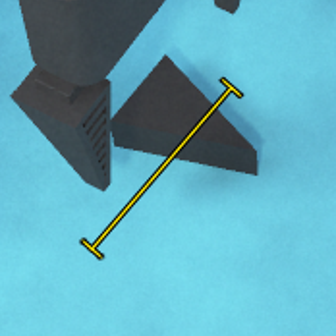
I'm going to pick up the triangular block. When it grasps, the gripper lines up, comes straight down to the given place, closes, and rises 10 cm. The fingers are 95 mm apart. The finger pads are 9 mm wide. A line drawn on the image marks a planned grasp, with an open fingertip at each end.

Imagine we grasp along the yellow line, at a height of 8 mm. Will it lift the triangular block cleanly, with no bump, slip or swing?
Yes
